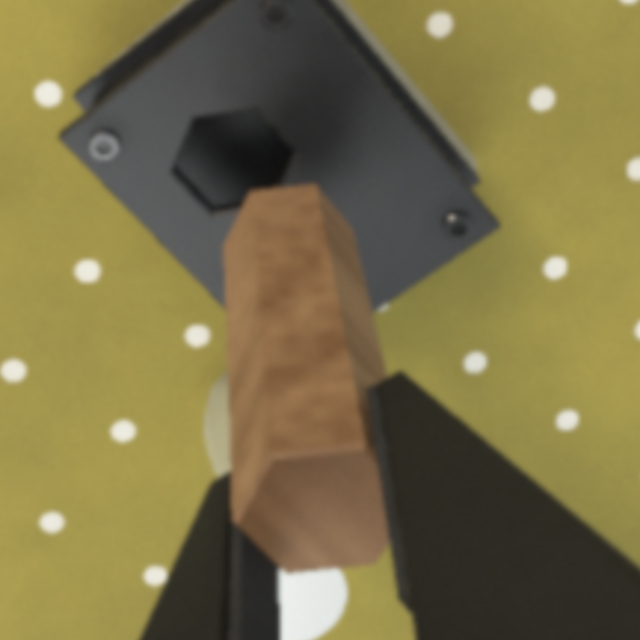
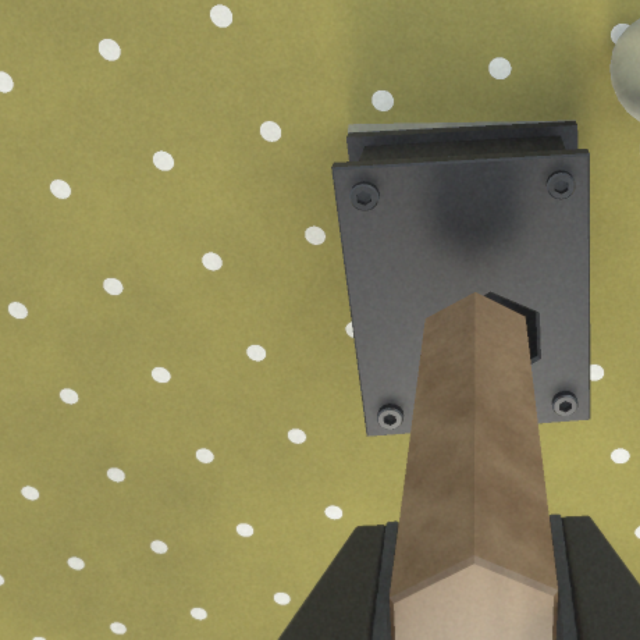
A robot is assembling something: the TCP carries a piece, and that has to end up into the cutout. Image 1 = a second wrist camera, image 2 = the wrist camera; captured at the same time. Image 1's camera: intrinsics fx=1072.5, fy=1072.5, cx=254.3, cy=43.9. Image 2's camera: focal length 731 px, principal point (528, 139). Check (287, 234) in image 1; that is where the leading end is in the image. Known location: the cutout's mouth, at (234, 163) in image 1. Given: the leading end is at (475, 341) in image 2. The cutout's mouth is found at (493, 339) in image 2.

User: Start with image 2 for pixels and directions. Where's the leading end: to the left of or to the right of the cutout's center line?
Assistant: left

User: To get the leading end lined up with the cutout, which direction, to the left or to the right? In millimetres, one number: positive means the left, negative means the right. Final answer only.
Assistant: -3

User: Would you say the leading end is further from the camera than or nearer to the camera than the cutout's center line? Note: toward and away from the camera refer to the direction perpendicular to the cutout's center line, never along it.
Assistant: nearer

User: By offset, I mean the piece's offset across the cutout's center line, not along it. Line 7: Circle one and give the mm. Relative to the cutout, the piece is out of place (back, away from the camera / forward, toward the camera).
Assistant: Forward, toward the camera, 9 mm

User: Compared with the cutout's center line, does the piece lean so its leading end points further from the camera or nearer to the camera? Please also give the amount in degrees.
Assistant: further, 2 deg
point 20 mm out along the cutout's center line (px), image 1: (234, 224)
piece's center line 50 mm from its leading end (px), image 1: (320, 477)
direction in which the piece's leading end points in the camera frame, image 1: [-0.04, -0.38, 0.92]
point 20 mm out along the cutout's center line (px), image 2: (496, 407)
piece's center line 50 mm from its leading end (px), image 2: (474, 591)
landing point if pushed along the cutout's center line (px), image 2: (475, 299)
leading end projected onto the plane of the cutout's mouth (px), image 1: (284, 192)

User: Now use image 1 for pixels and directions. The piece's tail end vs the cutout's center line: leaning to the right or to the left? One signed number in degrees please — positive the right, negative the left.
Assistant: 2

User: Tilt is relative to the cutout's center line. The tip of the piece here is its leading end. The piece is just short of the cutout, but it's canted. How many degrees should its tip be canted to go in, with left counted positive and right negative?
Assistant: -2°
